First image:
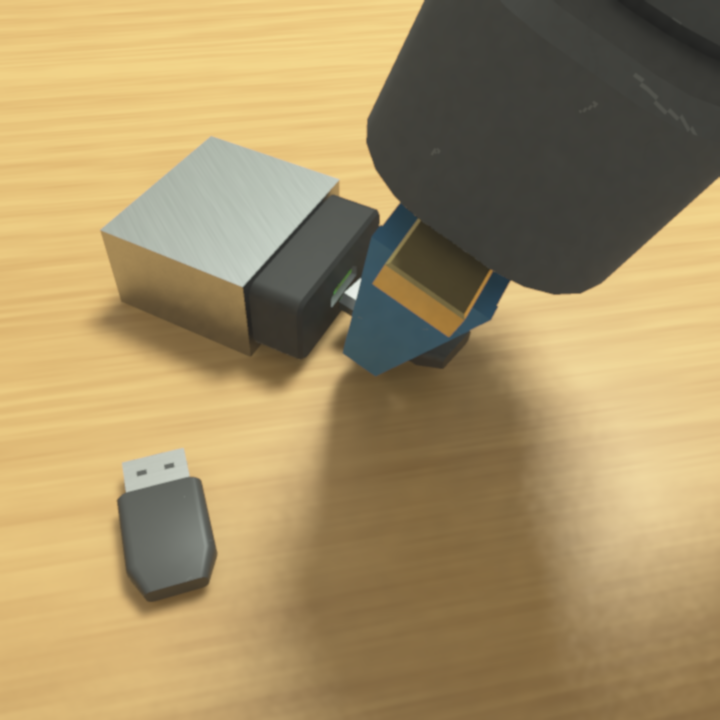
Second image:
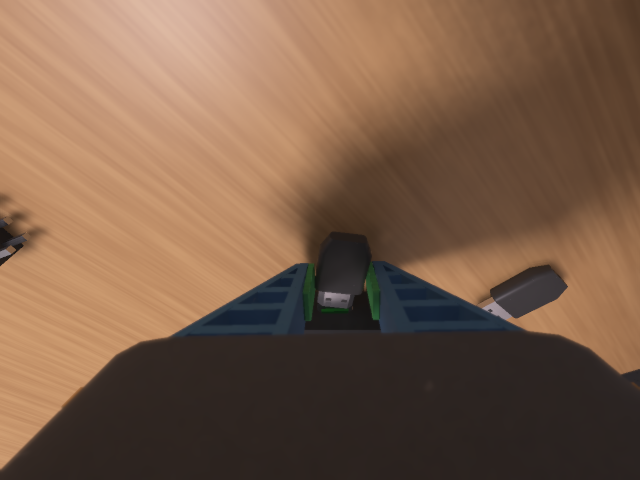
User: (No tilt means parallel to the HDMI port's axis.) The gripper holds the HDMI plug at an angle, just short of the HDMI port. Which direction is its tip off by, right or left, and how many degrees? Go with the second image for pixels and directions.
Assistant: Left, 11 degrees
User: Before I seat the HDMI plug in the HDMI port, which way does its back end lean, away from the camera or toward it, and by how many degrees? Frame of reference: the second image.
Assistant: Away from the camera, by 3 degrees.
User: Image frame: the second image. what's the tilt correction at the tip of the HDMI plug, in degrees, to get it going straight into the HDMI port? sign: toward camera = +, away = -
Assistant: -3°
